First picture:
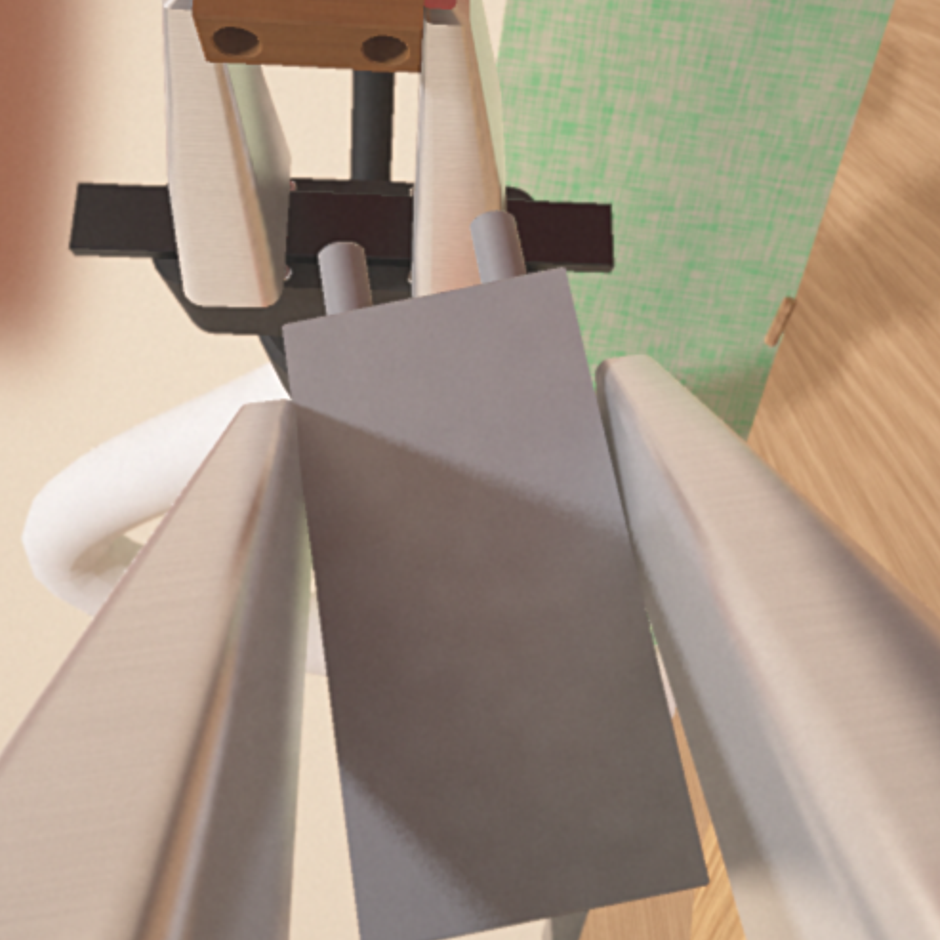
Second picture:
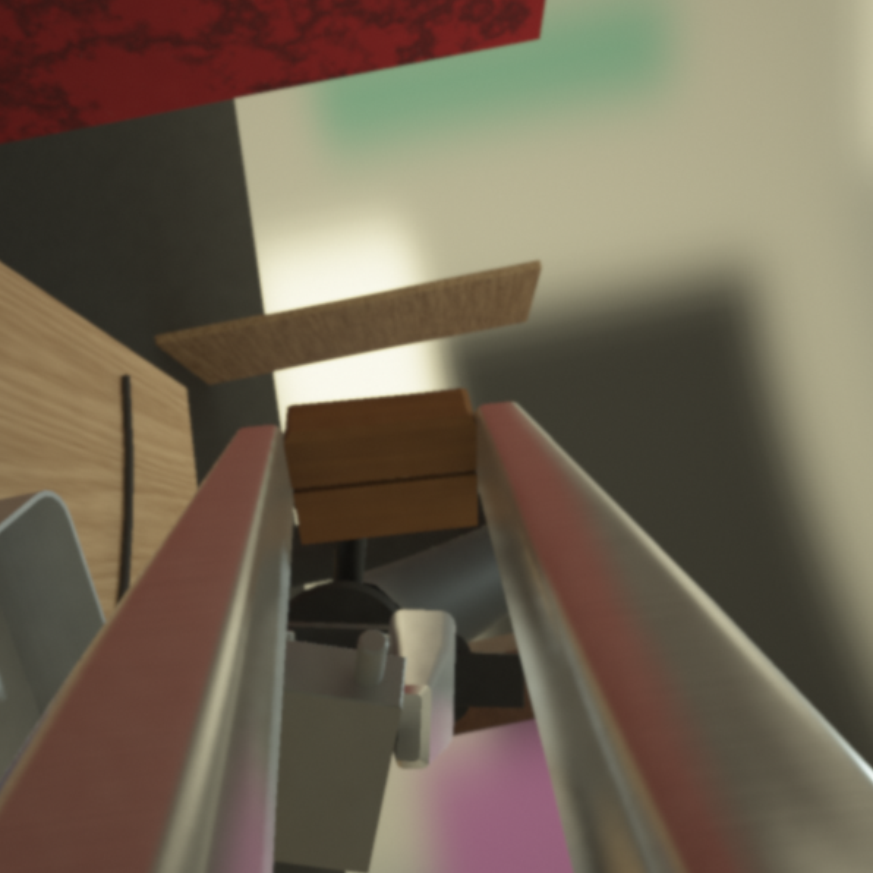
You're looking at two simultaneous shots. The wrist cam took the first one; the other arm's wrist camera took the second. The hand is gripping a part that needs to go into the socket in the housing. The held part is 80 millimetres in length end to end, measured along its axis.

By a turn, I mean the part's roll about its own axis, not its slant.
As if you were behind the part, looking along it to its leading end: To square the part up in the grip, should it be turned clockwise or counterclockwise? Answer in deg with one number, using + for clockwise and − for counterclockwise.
5

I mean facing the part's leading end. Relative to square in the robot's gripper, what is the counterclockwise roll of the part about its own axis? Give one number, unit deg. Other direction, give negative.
-5

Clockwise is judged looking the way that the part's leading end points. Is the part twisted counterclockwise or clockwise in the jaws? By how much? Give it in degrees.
5° counterclockwise

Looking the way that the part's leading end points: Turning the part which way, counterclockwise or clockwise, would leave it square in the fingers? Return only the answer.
Clockwise
